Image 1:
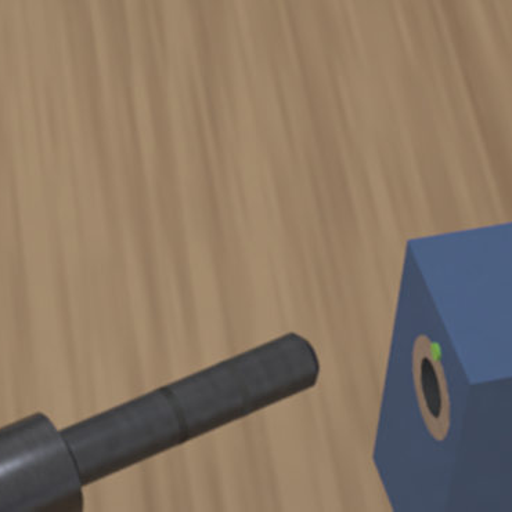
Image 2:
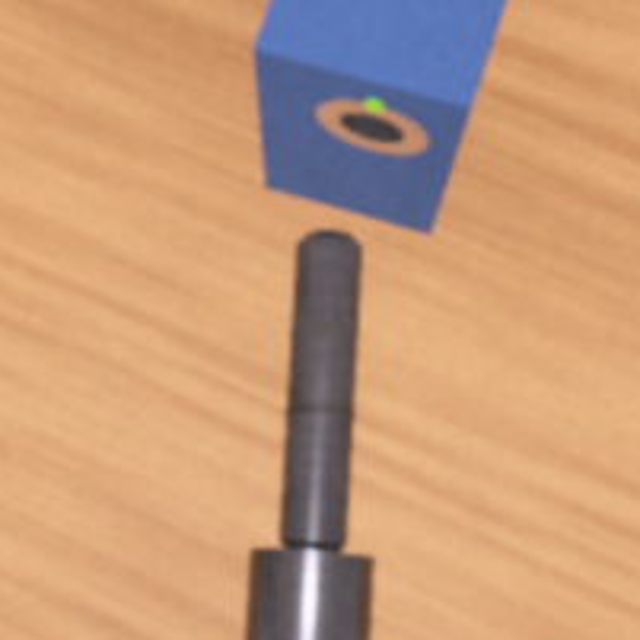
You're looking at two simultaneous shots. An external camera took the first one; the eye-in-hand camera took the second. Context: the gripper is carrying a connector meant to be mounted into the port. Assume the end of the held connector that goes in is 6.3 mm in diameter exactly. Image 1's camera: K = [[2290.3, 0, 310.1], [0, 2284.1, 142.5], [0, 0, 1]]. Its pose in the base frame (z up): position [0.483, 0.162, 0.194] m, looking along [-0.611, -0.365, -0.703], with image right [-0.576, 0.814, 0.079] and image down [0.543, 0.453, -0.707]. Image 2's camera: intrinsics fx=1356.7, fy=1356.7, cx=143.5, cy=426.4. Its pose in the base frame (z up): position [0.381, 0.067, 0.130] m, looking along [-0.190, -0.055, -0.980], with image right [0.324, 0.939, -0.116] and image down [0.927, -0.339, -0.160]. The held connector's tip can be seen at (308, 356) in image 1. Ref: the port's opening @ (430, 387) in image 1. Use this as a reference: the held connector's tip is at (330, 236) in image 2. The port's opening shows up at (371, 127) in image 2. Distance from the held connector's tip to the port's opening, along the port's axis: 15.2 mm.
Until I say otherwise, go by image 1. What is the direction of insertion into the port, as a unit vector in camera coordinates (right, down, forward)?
[0.96, -0.15, 0.26]
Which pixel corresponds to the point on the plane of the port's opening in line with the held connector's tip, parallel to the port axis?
(442, 332)
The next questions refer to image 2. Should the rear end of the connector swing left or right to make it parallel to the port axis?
Left
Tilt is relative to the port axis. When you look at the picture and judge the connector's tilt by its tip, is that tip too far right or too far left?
The tip is too far left.
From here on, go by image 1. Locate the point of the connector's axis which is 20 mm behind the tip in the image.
(144, 426)
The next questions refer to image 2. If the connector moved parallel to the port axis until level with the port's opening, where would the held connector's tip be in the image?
(378, 90)
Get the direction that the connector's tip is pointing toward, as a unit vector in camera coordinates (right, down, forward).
[0.07, -0.99, 0.14]
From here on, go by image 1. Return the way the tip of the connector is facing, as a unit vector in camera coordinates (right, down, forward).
[0.85, -0.33, 0.41]
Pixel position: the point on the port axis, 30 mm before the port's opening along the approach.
(171, 436)
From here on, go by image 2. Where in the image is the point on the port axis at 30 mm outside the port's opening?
(280, 400)
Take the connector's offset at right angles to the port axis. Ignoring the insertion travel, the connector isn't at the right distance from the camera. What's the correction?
Move it farther from the camera.
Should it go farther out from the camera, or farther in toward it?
Farther out from the camera, 9.8 mm.
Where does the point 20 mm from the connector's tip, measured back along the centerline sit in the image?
(318, 445)
